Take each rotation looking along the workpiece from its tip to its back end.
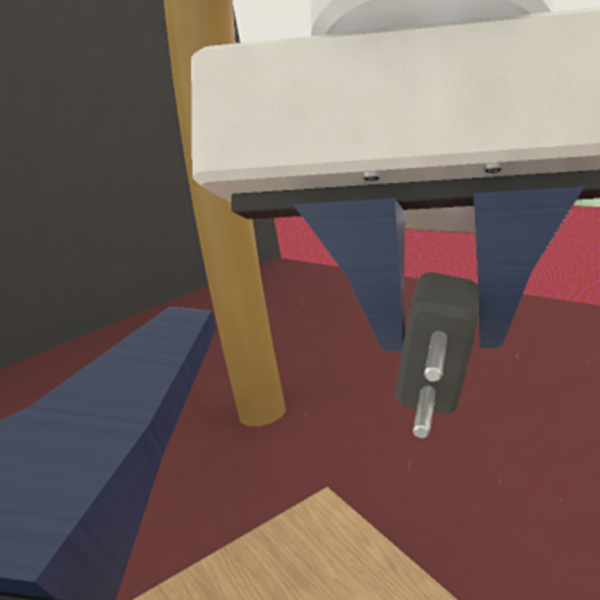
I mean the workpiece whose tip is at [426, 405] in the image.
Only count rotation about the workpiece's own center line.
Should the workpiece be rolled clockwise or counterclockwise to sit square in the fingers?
counterclockwise

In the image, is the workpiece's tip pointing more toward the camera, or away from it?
toward

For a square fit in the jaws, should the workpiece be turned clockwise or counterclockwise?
counterclockwise
